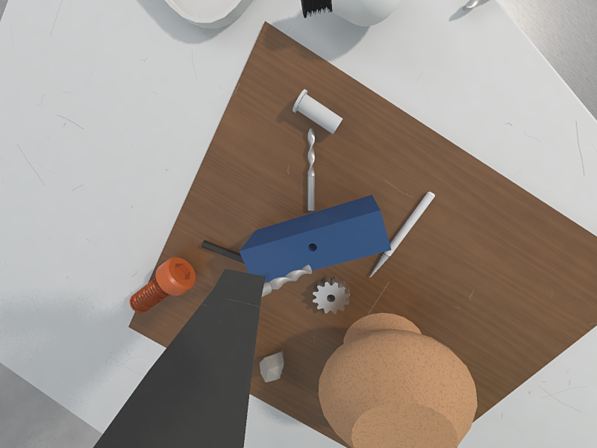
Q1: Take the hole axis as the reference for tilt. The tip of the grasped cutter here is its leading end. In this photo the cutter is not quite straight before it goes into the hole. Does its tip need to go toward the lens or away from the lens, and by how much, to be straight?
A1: Toward the lens, 2°
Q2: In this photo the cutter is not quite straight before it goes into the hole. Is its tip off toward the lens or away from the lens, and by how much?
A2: Away from the lens, 2°
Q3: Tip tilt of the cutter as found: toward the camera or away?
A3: As found, the tip is tilted 2° away from the camera.
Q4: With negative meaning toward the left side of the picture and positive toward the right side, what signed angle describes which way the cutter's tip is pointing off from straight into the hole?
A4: +32°
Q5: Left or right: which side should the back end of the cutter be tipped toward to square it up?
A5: Right
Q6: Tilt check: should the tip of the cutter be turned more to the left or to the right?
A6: left
